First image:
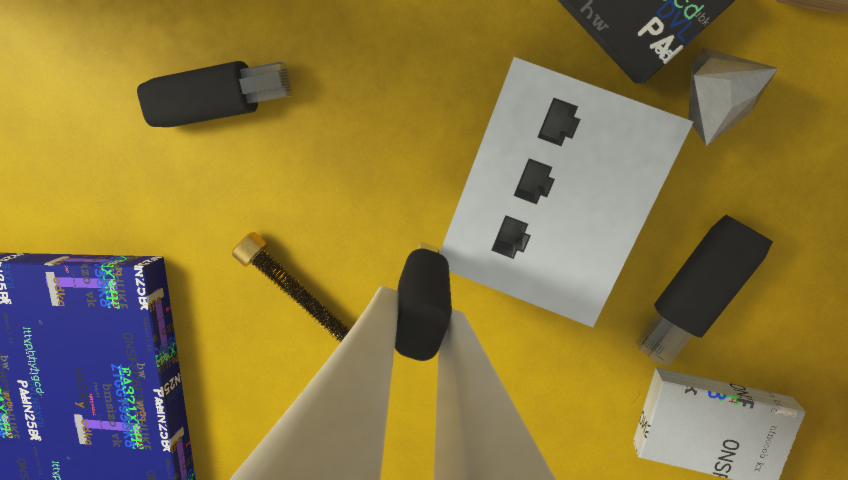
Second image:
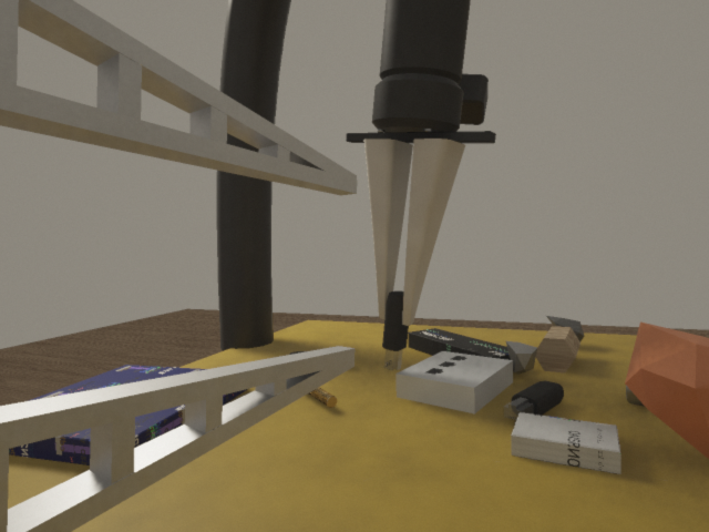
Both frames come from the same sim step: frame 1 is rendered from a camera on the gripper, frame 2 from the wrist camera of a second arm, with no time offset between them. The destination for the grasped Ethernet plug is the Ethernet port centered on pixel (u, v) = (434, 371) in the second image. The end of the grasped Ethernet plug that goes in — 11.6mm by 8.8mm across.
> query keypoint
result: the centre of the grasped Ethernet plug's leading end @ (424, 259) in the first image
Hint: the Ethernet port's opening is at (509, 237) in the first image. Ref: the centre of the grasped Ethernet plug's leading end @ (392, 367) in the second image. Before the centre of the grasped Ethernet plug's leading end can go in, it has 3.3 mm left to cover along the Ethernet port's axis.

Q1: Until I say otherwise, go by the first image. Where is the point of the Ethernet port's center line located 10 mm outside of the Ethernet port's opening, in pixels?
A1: (509, 245)

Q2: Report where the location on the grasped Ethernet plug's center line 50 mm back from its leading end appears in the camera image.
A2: (421, 325)

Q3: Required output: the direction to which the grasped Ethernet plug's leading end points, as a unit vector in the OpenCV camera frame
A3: [0.03, -0.30, 0.95]

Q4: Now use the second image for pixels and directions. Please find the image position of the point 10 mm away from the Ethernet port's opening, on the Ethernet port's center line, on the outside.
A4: (433, 357)

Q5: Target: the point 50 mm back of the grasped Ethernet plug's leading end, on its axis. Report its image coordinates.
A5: (399, 298)

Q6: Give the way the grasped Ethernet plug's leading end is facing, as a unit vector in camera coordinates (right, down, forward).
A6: [-0.08, 0.99, 0.15]

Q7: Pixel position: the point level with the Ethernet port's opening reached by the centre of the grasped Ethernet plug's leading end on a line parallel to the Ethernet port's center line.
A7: (392, 372)

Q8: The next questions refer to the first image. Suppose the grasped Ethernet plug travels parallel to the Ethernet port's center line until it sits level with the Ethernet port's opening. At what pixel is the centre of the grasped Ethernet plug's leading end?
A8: (425, 256)

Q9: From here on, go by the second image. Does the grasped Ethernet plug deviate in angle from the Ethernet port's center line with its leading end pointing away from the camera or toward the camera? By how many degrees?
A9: Away, 4°

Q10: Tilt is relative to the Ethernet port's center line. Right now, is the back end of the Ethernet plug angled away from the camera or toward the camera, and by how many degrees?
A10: Toward the camera, 4 degrees

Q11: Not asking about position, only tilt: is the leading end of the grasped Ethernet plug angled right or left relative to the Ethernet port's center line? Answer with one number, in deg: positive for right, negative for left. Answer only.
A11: -7

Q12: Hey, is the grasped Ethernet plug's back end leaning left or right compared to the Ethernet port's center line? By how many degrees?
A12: Right, 7°

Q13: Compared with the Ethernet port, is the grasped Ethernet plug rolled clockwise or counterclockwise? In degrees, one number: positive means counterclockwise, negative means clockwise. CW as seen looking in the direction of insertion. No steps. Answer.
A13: 0

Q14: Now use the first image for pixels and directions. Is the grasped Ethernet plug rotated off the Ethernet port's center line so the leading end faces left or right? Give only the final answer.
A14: Left

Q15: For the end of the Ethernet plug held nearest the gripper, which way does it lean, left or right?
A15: right
